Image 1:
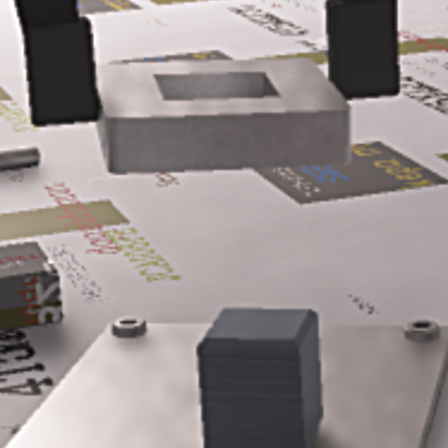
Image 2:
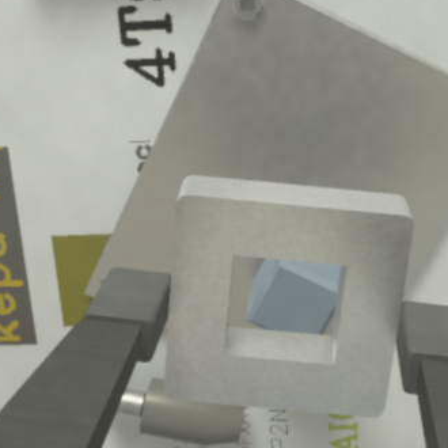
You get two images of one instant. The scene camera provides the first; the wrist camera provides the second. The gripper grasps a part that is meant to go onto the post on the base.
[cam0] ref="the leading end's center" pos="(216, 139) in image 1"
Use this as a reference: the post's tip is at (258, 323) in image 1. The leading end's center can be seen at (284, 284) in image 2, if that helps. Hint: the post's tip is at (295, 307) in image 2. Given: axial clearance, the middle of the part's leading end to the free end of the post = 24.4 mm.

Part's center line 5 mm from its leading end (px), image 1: (216, 107)
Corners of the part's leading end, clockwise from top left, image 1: (92, 115), (310, 107), (352, 165), (107, 175)
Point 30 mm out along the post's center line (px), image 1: (245, 125)
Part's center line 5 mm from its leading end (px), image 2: (284, 300)
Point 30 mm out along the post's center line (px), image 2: (288, 395)
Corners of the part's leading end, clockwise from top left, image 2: (183, 173), (407, 194), (378, 386), (170, 368)
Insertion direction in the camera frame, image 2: [0.05, -0.26, 0.96]
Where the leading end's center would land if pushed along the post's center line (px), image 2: (291, 227)
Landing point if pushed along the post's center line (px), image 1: (226, 290)

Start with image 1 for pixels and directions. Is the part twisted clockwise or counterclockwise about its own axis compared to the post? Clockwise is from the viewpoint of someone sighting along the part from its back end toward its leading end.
Counterclockwise

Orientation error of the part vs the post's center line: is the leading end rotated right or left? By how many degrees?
Left, 3 degrees

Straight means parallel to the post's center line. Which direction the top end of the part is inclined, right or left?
It is inclined to the right.

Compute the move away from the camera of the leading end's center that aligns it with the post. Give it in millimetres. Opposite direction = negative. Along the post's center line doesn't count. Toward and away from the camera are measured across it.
-16.3

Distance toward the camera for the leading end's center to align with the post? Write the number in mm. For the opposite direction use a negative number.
16.3

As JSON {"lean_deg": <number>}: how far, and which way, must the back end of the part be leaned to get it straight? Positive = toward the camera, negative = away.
{"lean_deg": -2}

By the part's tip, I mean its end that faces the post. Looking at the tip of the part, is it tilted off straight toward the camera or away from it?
Away

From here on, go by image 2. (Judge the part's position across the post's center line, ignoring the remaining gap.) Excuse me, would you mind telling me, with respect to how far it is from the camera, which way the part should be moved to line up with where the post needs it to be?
Farther from the camera

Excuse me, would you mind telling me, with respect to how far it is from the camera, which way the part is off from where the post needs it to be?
Too near the camera
